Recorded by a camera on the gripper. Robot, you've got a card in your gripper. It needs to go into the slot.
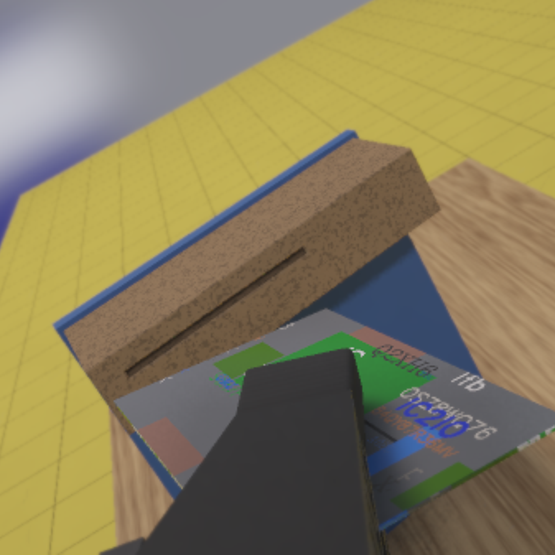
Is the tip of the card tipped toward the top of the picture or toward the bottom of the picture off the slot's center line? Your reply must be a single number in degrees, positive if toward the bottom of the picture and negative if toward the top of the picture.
+3
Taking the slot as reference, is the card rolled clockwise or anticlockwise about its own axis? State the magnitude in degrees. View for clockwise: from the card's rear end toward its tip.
Clockwise, 15°
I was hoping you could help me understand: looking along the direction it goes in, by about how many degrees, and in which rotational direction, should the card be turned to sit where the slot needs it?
15° counterclockwise
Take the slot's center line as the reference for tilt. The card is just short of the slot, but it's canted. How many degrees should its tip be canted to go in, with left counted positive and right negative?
-2°
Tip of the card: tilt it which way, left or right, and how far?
2° to the right
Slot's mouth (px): (219, 310)
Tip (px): (225, 353)
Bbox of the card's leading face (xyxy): [119, 310, 321, 401]
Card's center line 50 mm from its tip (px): (321, 421)
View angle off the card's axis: 25°
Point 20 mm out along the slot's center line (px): (245, 331)
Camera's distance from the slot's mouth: 23.3 cm
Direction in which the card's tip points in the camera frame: [-0.46, -0.06, 0.89]
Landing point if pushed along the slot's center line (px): (197, 325)
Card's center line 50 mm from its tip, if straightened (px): (311, 435)
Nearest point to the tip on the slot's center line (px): (250, 336)
